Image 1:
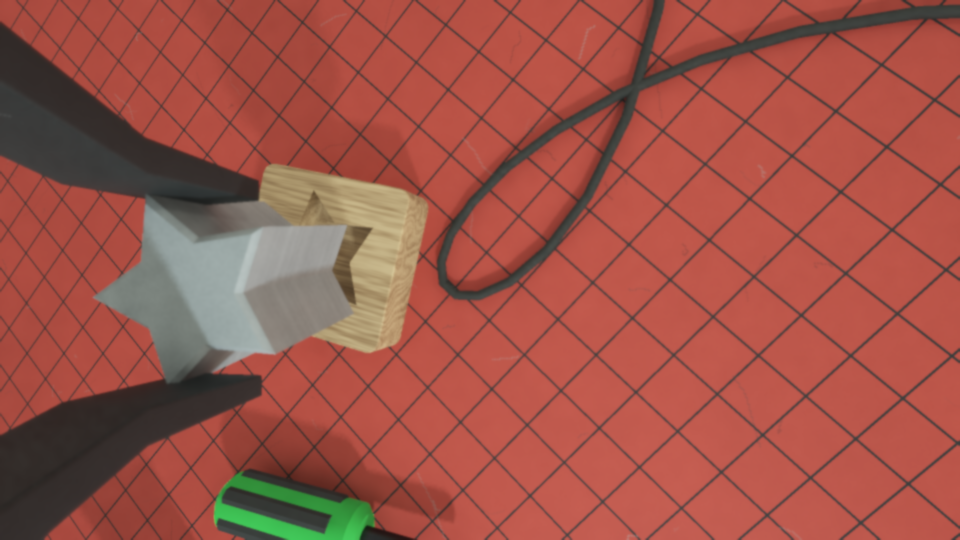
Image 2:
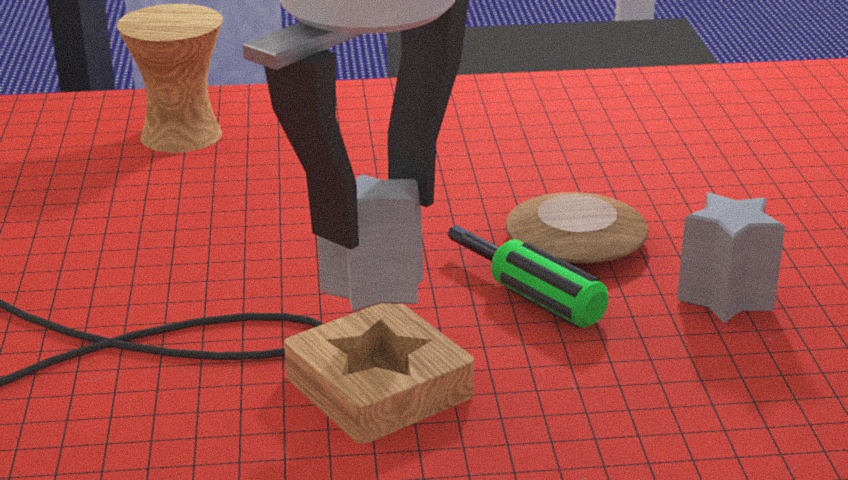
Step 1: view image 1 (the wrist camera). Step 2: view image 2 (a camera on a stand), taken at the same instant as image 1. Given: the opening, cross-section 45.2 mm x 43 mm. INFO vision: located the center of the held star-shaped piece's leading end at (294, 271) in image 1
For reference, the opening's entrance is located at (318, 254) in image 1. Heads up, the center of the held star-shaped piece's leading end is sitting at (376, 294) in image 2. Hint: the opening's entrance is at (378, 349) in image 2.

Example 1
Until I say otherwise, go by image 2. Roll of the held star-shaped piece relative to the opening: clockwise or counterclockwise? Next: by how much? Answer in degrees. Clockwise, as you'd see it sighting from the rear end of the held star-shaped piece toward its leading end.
counterclockwise, 15 degrees
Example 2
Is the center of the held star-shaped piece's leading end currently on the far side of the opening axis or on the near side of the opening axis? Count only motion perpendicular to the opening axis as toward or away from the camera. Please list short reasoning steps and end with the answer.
Image 2: leading end at (376, 294), opening at (378, 349)
Image 1: leading end at (294, 271), opening at (318, 254)
Let g be the gap along the axis, d the offset away from image 2's camera, and s the offset to the right in image 2
s ≈ -0.2 mm
In image 2 it looks 22.9 mm out along the axis: 0.83 g + 0.55 d = 22.9
In image 1 it looks 6.4 mm out along the axis: 0.56 g - 0.62 d + 0.54 s = 6.4
Solving: g = 21.6 mm, d = 9.0 mm
=> far side
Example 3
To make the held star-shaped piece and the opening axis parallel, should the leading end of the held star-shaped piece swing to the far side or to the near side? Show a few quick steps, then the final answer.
If it were straight, the held star-shaped piece would be seen about 59° from end-on
It's seen about 69° from end-on
Its rear end leans 69 - 59 = 10° to the far side, so its leading end points to the near side
=> far side
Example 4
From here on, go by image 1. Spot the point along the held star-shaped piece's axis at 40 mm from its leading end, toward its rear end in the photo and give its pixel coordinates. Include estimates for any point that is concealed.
(203, 291)
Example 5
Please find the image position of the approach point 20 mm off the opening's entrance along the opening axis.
(280, 251)
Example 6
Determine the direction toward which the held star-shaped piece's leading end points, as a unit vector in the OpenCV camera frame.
[0.11, -0.11, 0.99]
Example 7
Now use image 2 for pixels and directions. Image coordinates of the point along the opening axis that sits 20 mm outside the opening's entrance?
(377, 308)
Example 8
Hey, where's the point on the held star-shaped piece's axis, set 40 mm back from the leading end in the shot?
(372, 201)
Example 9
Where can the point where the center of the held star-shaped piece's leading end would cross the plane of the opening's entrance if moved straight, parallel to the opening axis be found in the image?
(377, 337)
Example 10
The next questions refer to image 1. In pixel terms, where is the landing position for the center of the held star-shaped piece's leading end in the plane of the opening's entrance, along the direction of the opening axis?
(333, 272)
